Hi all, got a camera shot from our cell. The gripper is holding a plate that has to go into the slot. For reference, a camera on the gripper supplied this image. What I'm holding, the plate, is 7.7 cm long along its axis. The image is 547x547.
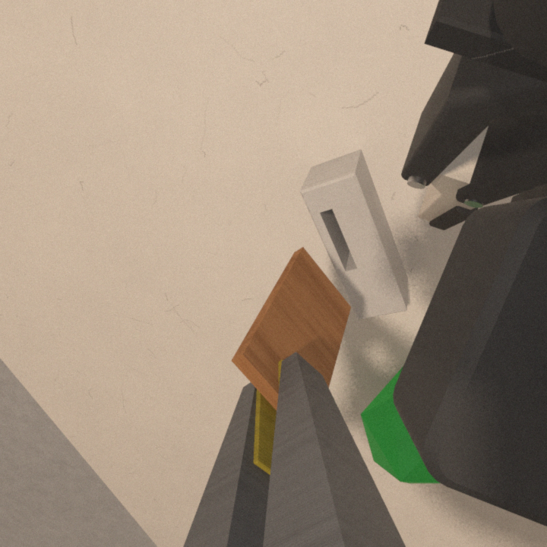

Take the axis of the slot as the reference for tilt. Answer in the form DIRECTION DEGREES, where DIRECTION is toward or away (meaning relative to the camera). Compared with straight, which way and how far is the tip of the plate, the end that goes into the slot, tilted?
away 4.9

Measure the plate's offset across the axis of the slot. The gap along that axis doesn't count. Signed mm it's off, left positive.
2.7 mm

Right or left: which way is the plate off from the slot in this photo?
It's off to the left.

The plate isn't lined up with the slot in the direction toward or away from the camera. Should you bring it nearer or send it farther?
Farther

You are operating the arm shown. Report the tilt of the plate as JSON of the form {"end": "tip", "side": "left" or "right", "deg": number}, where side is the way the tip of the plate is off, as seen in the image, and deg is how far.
{"end": "tip", "side": "right", "deg": 3.6}

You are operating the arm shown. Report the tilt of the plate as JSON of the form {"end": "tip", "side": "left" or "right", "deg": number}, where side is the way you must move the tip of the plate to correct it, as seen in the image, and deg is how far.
{"end": "tip", "side": "left", "deg": 3.6}

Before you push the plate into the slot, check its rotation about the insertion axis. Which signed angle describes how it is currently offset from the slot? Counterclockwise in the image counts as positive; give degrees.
+16.6°

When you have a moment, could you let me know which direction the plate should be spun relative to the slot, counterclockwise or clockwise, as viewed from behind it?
Clockwise

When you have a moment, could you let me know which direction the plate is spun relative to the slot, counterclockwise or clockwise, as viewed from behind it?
Counterclockwise
